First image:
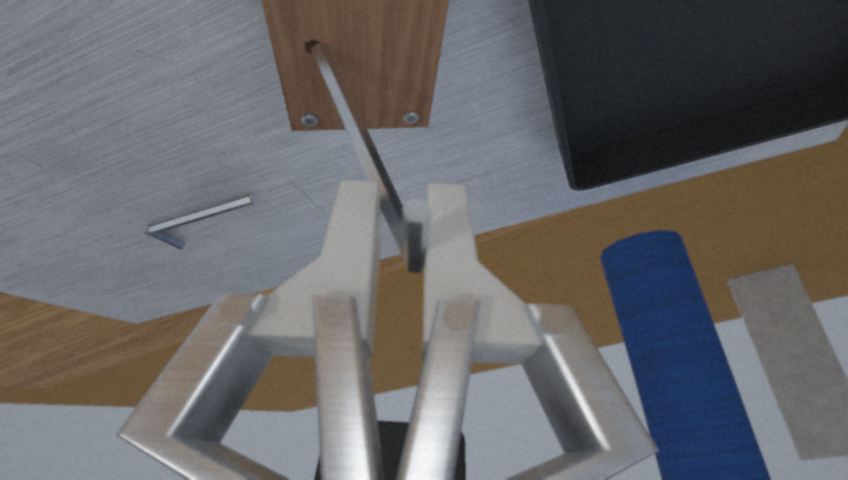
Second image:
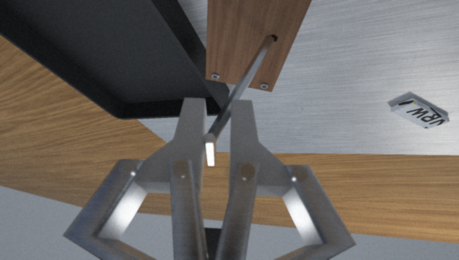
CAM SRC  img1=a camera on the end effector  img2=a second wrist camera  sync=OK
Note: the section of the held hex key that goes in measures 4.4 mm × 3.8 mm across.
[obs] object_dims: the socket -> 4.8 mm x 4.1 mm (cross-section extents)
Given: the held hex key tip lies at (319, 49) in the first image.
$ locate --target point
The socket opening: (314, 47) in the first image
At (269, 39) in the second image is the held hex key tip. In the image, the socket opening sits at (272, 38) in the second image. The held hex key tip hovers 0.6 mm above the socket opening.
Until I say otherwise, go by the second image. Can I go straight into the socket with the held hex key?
No. Tilt the held hex key's back end 17° right and 2° farther from the camera, pivoting on its leading end. Roll it 4° clockwise, as seen from its back end. Move the held hex key 1.2 mm right. Then push it straight in.
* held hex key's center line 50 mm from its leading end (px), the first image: (404, 235)
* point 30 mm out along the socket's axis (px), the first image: (316, 157)
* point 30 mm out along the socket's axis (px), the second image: (265, 94)
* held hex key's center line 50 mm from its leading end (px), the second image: (216, 129)
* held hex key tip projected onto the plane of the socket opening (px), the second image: (270, 37)
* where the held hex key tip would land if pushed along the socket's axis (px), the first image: (319, 47)
